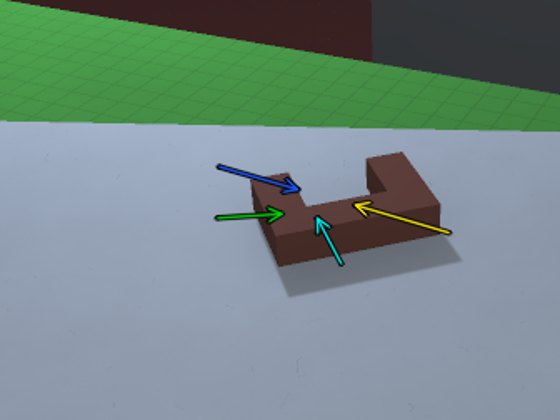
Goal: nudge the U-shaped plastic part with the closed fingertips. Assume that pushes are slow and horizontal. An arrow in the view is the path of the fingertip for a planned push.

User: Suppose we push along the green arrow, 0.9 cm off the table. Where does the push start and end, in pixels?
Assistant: From [217, 218] to [281, 214]

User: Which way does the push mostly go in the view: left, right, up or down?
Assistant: right

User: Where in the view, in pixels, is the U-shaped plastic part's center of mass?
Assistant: [346, 211]

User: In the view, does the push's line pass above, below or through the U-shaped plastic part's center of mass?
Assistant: Through it

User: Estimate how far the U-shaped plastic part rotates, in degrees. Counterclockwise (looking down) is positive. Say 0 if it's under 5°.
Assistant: 0
